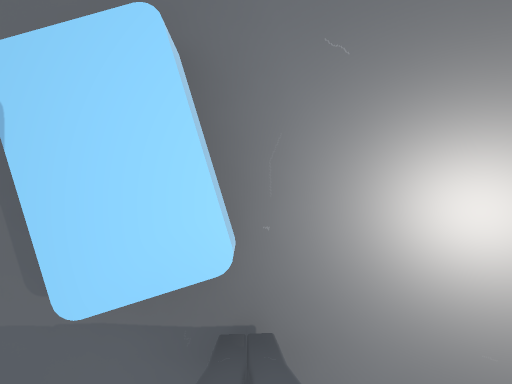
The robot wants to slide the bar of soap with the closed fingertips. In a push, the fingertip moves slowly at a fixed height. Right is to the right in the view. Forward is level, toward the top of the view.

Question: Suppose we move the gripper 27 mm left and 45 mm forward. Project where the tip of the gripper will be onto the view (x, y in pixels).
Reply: [169, 235]

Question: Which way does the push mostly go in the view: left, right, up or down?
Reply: up

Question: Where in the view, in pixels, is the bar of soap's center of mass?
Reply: [122, 163]

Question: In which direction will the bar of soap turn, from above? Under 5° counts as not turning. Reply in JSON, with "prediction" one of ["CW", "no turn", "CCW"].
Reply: {"prediction": "no turn"}
